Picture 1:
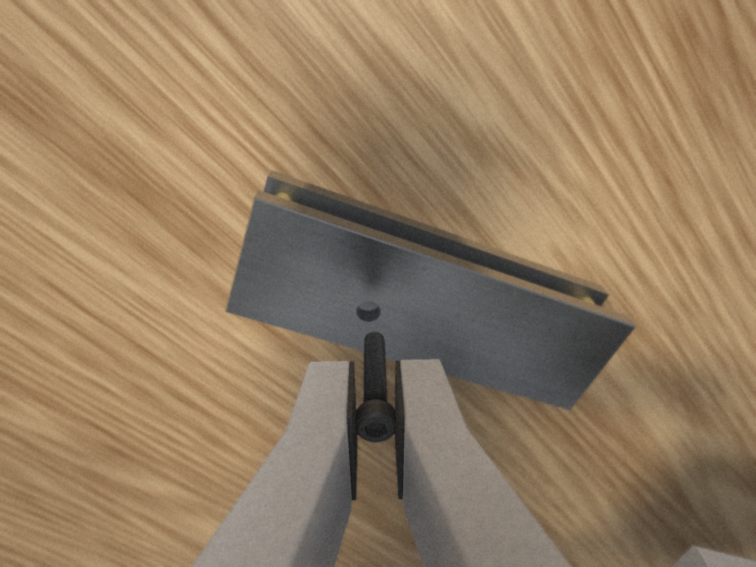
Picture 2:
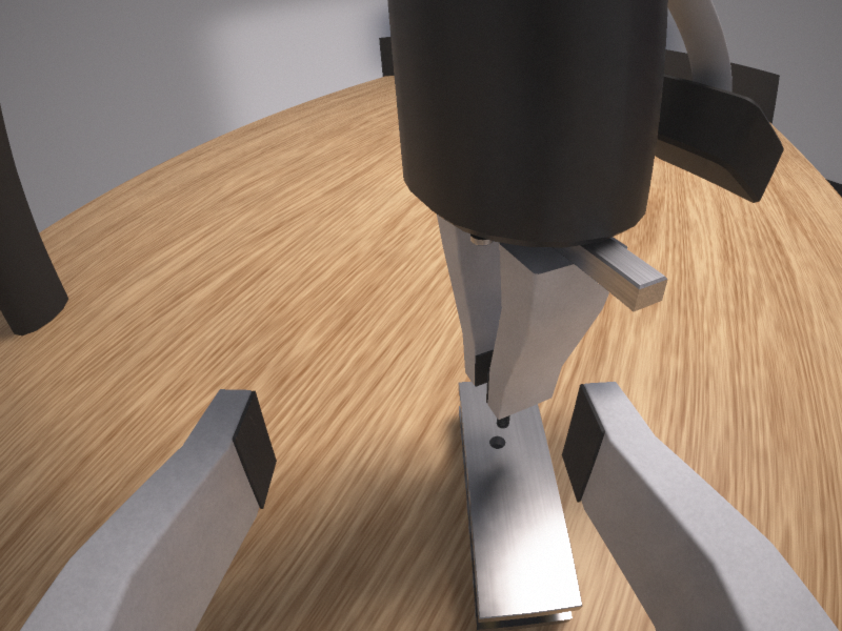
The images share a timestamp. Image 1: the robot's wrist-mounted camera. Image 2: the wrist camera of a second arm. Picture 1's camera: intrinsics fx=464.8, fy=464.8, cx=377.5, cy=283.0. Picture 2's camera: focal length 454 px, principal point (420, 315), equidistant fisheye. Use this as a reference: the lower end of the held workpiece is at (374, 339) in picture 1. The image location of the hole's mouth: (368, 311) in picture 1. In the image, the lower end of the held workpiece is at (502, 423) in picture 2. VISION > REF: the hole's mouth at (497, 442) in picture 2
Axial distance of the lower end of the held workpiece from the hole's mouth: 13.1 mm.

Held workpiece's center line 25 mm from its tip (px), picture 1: (375, 418)
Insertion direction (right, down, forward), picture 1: [-0.02, -0.50, 0.87]
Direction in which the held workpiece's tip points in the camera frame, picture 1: [-0.02, -0.50, 0.87]
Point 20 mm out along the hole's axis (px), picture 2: (500, 410)
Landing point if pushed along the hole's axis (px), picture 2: (500, 444)
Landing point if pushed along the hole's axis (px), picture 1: (373, 309)
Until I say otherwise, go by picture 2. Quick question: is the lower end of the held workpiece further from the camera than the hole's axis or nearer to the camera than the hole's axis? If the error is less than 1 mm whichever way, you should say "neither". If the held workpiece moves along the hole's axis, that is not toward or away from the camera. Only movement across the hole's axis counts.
neither
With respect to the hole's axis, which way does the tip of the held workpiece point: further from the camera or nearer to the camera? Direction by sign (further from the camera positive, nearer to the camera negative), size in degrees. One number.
0
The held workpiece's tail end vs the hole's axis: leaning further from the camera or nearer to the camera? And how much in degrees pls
0 degrees
